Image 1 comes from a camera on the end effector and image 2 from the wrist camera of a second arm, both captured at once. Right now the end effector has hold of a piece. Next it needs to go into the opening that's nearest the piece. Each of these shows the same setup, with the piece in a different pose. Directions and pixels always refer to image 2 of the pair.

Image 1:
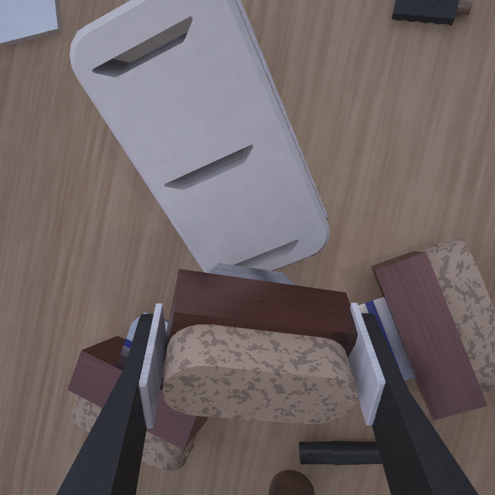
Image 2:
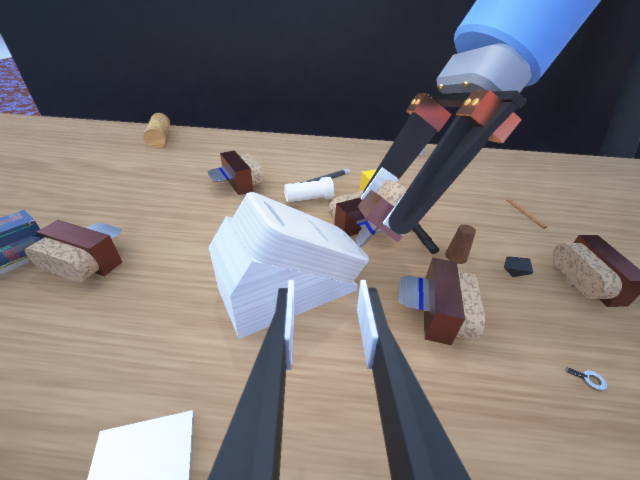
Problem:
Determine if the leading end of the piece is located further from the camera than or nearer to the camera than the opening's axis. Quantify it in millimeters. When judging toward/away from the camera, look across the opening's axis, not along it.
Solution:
2.2 mm nearer
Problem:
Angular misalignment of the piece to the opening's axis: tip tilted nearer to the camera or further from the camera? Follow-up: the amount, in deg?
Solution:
4° nearer
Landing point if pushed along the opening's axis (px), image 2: [356, 246]

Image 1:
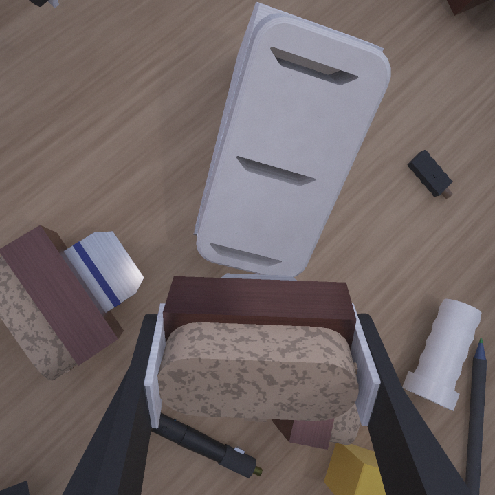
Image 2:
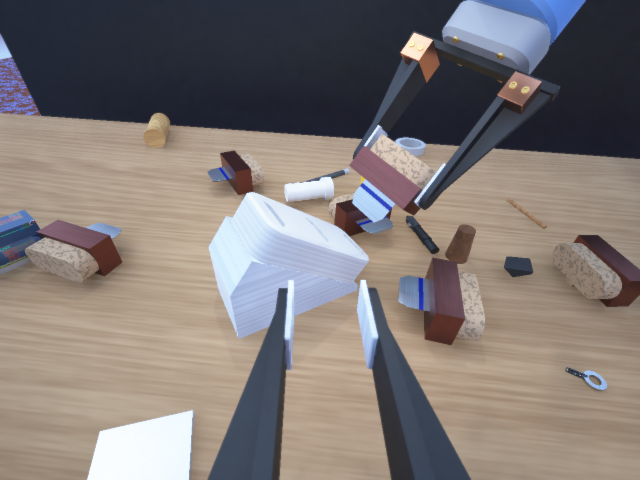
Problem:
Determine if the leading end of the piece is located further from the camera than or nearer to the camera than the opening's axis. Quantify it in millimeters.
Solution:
4.2 mm nearer
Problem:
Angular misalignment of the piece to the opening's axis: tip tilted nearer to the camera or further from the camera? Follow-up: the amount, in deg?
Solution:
1° further
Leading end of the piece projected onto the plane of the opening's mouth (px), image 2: [345, 239]

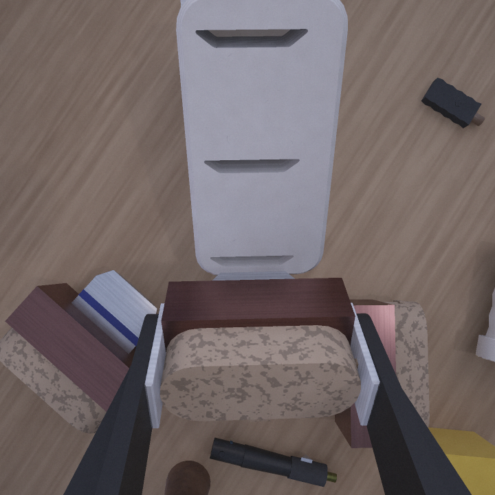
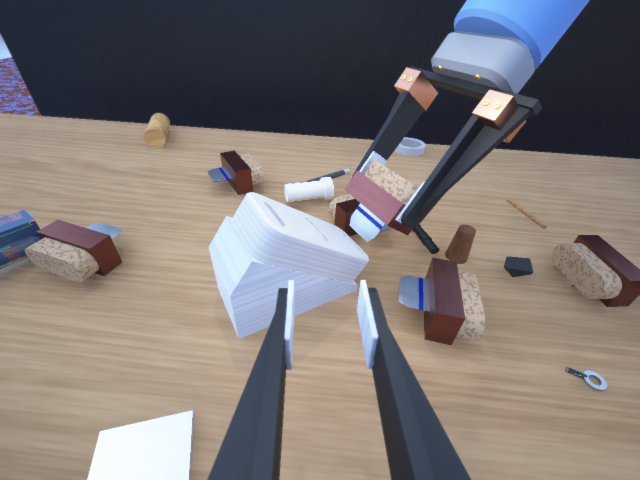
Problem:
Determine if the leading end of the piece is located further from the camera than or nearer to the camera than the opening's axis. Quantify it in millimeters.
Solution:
0.0 mm
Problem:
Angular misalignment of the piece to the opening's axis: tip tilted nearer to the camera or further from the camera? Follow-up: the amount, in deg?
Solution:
0°
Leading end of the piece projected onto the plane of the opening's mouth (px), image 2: [352, 243]

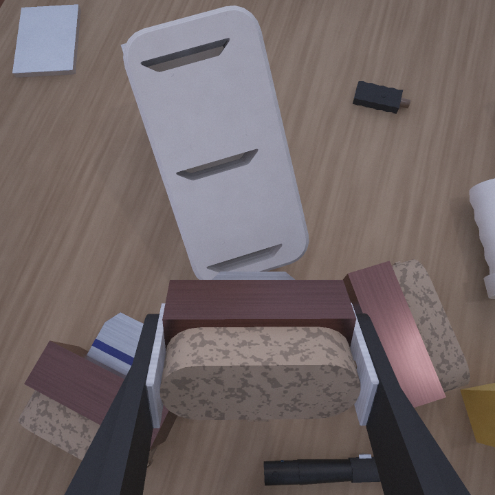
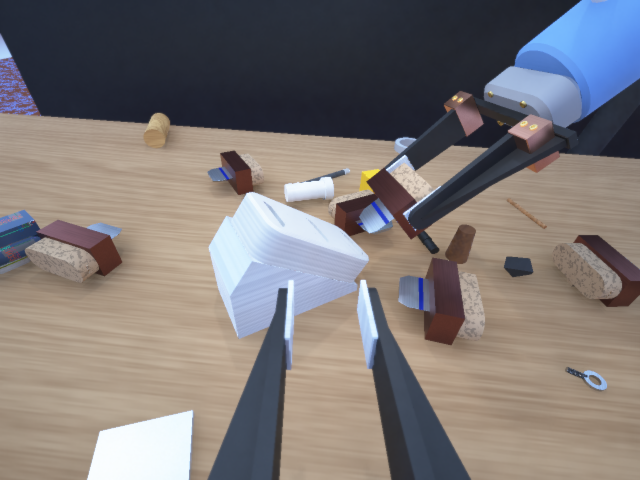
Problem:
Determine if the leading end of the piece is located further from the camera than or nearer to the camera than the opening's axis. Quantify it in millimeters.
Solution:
0.0 mm
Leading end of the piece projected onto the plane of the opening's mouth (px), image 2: [352, 243]

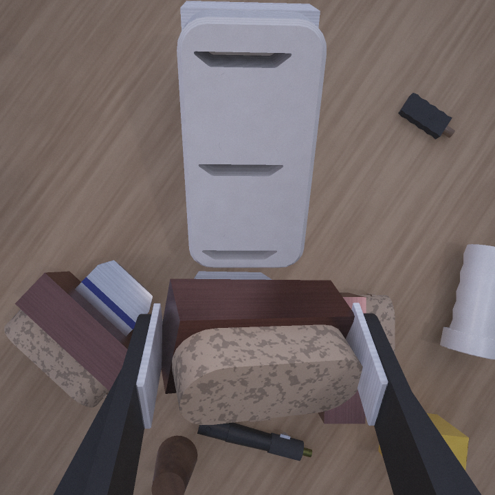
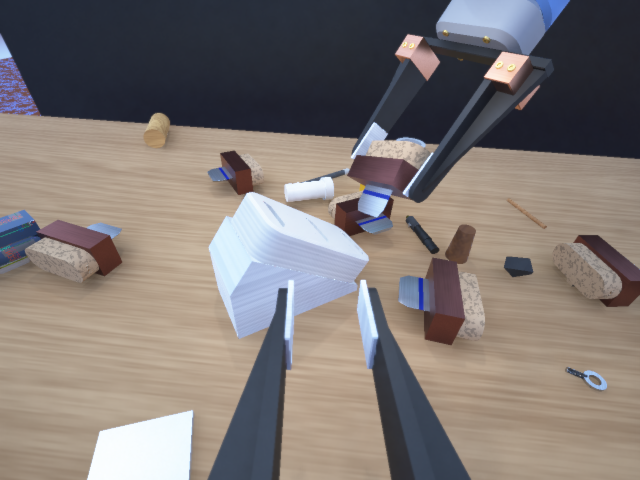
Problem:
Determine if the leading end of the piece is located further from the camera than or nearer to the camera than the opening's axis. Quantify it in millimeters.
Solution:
10.9 mm nearer
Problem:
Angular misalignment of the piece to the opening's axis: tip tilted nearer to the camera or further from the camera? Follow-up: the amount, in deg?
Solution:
10° nearer
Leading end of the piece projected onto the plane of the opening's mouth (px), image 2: [347, 243]

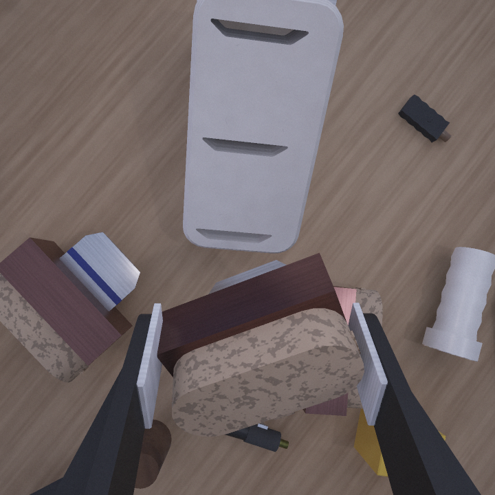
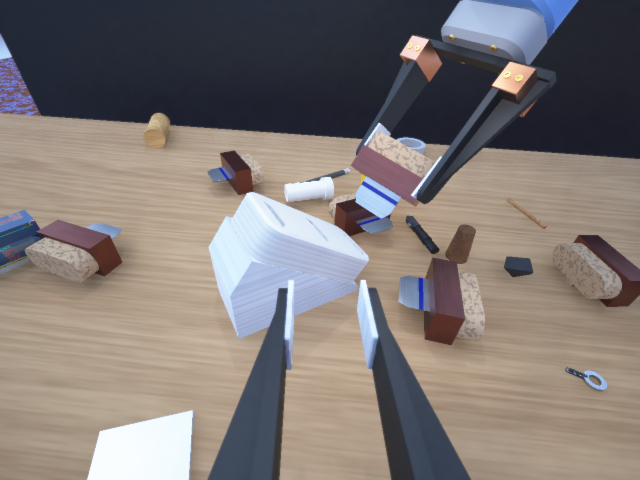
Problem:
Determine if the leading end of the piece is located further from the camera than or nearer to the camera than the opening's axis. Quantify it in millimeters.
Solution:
1.9 mm further
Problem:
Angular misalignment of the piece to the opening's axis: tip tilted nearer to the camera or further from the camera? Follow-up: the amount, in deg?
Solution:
3° nearer
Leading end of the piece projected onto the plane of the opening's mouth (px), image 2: [348, 239]
